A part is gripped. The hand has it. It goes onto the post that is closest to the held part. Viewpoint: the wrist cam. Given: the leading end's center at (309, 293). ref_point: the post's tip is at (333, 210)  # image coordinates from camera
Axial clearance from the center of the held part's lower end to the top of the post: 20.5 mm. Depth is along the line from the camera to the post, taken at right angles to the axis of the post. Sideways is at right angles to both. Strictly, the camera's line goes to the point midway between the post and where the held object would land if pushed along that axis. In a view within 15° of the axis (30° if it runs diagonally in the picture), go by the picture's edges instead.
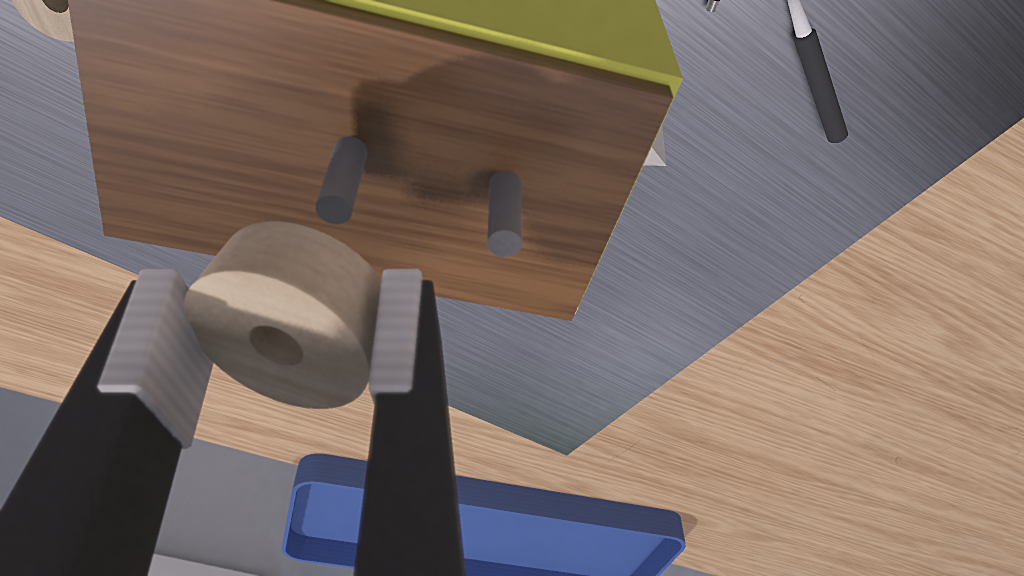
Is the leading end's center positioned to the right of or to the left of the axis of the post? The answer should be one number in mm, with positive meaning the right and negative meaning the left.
0.0

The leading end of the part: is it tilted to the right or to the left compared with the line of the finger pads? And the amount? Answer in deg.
14° right

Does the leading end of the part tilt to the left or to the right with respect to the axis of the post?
Right

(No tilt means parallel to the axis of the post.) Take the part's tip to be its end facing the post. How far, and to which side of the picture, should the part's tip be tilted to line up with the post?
13° to the left
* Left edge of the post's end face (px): (315, 204)
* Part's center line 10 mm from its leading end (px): (278, 341)
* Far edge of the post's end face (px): (329, 223)
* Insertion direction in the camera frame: [0.00, -0.68, 0.73]
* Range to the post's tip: 13.0 cm
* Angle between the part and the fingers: 18°
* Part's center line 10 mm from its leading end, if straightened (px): (295, 343)
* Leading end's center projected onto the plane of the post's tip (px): (333, 210)
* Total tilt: 14°
